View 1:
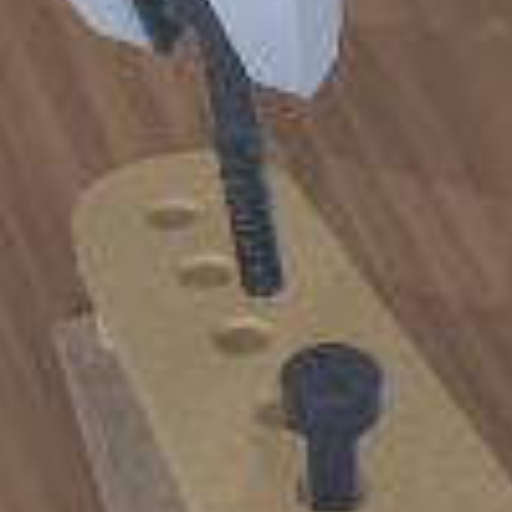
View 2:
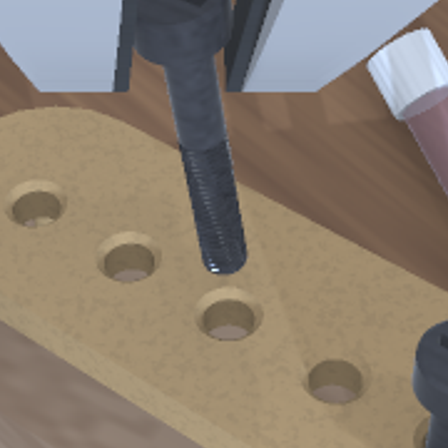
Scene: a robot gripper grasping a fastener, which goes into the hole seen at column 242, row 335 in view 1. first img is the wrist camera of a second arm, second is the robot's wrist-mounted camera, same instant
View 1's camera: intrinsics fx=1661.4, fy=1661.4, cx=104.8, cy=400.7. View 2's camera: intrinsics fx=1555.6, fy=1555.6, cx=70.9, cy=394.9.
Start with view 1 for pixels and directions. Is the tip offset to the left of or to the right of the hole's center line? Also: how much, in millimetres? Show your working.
Tip at (263, 286), hole at (242, 335)
Gap along the axis ≈ 3.5 mm
Pushed straight in, it lands at (265, 312)
Its miss has a component of 23.6 px to the right
Scale that way ≈ 9.08 px/mm
Offset = 23.6 / 9.08 = 2.6 mm
Answer: 2.6 mm right

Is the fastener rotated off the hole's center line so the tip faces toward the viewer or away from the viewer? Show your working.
If it were straight, the fastener would be seen about 56° from end-on
It's seen about 59° from end-on
Its back end leans 59 - 56 = 3° away from the viewer, so its tip points toward the viewer
Answer: Toward

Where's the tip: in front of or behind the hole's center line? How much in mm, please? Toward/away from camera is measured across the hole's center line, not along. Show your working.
View 1: tip at (263, 286), hole at (242, 335)
View 2: tip at (225, 258), hole at (228, 314)
Let g be the gap along the axis, d the offset away from view 1's camera, and s the offset to the right in view 1
s ≈ 2.6 mm
In view 1 it looks 5.2 mm out along the axis: 0.81 g + 0.58 d - 0.01 s = 5.2
In view 2 it looks -0.3 mm across the axis (right is positive): -0.59 d + 0.81 s = -0.3
Solving: g = 3.5 mm, d = 4.1 mm
Answer: 4.1 mm behind

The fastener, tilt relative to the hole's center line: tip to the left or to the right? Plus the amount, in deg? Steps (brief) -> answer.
Tip at (263, 286)
30 mm back along its center line: (219, 33)
If it were straight, that would be at (251, 35)
The difference has a component of 31.3 px to the left
At about 10.07 px/mm, that's 31.3 / 10.07 = 3.1 mm
Its back end leans asin(3.1 / 30) = 6° that way, so its tip points to the right
Answer: 6 degrees right
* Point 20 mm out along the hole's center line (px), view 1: (233, 176)
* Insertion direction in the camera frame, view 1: [0.10, 0.79, 0.61]
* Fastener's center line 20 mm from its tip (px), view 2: (201, 129)
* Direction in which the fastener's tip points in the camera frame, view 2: [0.20, 0.56, 0.80]
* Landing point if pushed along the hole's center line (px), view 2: (225, 279)

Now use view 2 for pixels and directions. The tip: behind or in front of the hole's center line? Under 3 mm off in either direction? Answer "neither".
Behind
